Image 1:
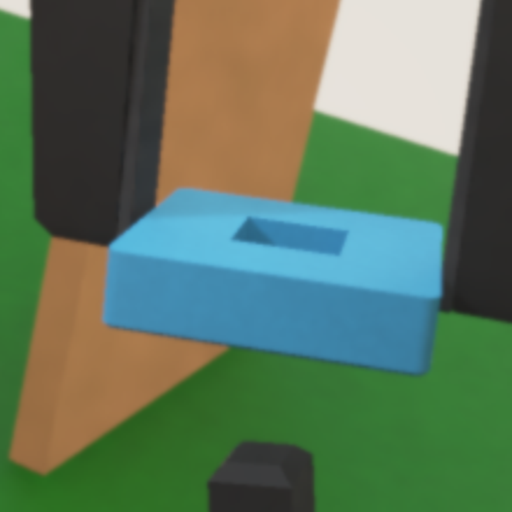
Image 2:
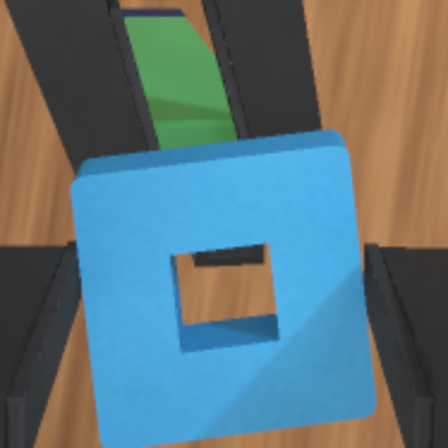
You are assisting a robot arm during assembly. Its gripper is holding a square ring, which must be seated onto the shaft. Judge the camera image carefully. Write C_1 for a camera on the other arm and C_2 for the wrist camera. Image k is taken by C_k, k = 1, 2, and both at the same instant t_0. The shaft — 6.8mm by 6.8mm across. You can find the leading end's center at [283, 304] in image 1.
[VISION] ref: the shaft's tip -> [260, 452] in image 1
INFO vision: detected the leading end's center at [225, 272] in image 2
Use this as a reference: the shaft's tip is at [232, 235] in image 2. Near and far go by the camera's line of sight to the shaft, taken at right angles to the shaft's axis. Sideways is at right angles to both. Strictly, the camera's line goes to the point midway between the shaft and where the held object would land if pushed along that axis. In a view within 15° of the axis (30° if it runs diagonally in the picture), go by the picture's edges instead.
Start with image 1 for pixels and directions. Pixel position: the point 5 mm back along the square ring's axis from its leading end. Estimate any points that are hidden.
[291, 241]
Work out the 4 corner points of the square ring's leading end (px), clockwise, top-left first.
[174, 248], [432, 286], [429, 379], [98, 327]
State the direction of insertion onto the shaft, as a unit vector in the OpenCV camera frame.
[0.04, 0.99, 0.14]
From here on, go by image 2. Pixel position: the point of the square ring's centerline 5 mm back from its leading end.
[224, 295]
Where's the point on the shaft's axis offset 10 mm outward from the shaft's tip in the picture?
[250, 273]
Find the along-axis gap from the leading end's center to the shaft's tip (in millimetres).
12.4 mm
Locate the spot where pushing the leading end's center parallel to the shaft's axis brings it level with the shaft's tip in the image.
[205, 225]
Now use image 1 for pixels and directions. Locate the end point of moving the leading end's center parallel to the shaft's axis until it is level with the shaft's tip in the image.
[289, 460]
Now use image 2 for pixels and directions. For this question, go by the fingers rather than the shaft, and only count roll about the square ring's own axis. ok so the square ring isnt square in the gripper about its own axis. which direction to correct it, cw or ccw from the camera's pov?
cw
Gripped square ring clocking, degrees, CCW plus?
+7.6°
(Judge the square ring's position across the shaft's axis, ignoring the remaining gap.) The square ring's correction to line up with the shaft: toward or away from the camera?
Away
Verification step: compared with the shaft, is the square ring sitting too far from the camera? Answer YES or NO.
NO
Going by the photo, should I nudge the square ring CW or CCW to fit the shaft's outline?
Nudge it 7.6° CW.
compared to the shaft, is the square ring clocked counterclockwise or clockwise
counterclockwise
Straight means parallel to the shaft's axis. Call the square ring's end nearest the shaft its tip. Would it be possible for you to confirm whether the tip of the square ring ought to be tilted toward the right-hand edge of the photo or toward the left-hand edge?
It ought to be tilted toward the left-hand edge.
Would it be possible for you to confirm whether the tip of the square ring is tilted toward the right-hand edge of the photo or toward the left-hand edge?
It is tilted toward the right-hand edge.
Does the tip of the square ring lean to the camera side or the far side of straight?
It leans to the far side, by 3.8°.
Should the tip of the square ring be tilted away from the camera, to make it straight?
No
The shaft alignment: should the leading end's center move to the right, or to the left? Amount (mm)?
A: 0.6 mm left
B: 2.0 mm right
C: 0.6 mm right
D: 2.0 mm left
B
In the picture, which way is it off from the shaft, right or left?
left
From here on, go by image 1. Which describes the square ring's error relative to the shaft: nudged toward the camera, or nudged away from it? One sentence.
It's nudged toward the camera.
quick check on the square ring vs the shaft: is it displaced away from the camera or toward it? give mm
toward the camera, 1.9 mm
